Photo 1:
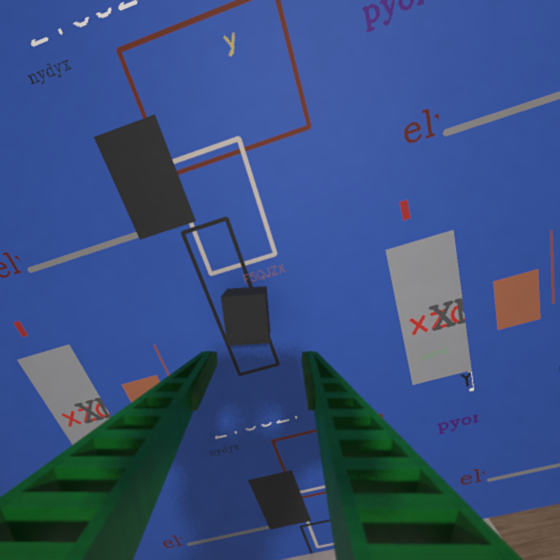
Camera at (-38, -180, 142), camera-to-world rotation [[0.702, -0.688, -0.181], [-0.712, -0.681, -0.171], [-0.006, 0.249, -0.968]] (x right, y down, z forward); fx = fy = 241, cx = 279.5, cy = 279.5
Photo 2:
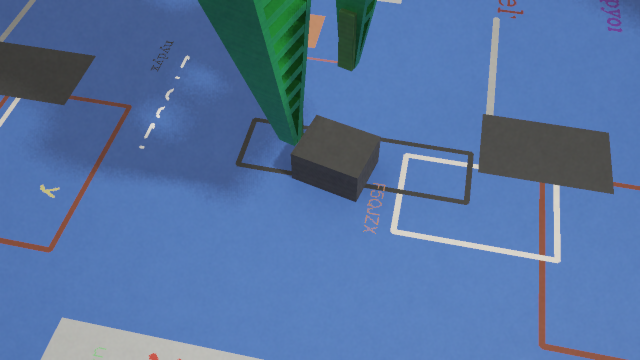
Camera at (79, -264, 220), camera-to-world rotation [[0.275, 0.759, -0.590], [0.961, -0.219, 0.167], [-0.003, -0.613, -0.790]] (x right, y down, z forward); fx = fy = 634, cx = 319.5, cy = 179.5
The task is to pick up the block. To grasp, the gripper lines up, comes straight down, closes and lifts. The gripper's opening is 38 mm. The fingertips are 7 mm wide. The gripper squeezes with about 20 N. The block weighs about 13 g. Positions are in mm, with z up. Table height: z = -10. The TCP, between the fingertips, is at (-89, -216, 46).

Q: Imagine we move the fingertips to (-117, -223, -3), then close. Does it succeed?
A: No.

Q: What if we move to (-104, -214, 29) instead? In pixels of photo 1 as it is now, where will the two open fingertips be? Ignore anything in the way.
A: (204, 355) and (276, 355)

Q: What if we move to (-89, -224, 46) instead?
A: (230, 368) and (313, 368)

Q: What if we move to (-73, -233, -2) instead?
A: (272, 316) and (331, 316)

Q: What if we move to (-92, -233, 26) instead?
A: (246, 360) and (316, 360)

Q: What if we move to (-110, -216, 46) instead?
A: (187, 386) and (268, 386)

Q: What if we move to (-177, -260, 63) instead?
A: (156, 549) and (235, 549)
